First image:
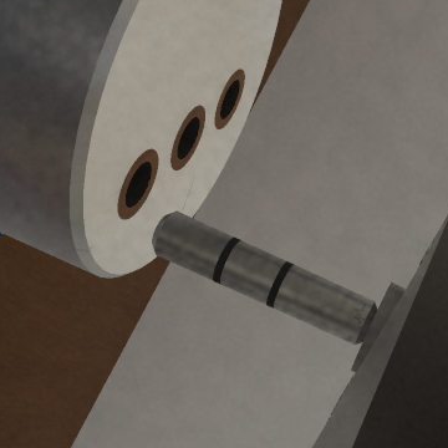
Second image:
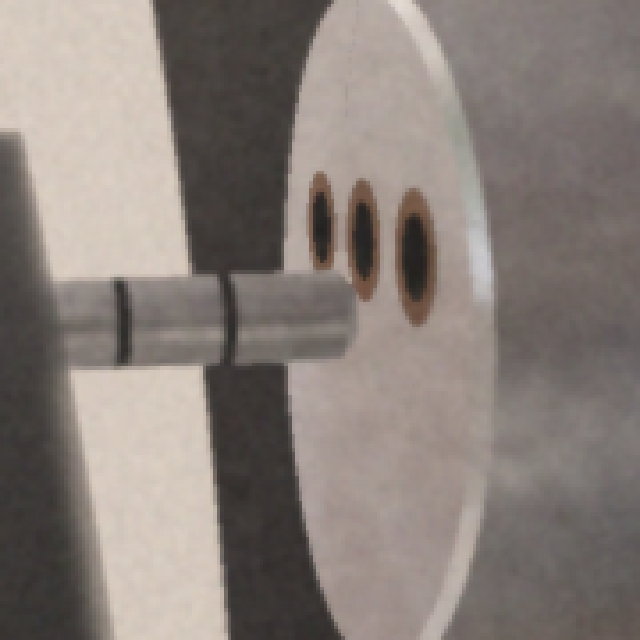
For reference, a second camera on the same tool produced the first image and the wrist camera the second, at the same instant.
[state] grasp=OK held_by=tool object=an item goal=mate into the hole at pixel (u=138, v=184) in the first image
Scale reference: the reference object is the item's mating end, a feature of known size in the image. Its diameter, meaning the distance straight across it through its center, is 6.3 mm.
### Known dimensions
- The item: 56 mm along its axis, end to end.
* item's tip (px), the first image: (160, 230)
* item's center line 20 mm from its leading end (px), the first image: (301, 294)
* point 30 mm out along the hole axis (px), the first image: (333, 273)
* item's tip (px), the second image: (349, 314)
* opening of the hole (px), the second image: (415, 257)
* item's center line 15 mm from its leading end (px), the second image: (146, 322)
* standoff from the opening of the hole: 8 mm
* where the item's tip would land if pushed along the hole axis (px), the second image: (455, 310)
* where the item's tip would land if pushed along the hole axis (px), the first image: (101, 203)
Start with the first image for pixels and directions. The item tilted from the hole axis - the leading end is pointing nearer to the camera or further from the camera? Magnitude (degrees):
0°
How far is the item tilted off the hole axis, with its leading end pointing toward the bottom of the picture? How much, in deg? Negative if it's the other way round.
0
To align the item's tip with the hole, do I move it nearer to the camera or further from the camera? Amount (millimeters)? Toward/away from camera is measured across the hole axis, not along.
9 mm further
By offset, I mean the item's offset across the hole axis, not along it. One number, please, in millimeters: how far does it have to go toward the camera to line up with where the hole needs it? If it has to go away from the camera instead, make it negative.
-9 mm
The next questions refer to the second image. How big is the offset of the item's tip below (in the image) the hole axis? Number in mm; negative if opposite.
4
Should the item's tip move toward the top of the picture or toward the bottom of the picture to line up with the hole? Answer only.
up
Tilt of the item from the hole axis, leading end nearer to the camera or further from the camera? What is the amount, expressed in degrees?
0°
